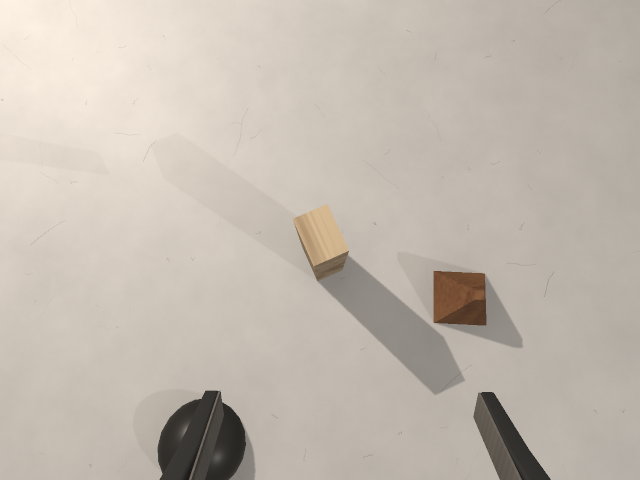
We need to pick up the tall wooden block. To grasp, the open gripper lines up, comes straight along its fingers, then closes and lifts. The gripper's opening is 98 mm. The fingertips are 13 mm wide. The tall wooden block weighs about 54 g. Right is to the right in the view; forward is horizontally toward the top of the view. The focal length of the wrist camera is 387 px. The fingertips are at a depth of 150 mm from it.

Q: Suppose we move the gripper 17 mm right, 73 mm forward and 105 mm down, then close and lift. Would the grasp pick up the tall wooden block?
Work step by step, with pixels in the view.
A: Open fingertips: (291, 257) and (433, 257)
Their height above the table: 85 mm
Way in: clear.
The fingers overlap it by 22 mm from their tips.
They only catch its edge, so the first finger pushes it aside.
Answer: No.

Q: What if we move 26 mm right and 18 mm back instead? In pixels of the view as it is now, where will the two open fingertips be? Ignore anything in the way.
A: (287, 453) and (548, 455)

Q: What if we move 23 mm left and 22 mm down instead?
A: (182, 392) and (403, 393)

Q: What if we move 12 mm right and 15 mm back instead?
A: (251, 445) and (510, 447)

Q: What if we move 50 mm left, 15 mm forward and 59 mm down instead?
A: (161, 350) and (340, 351)
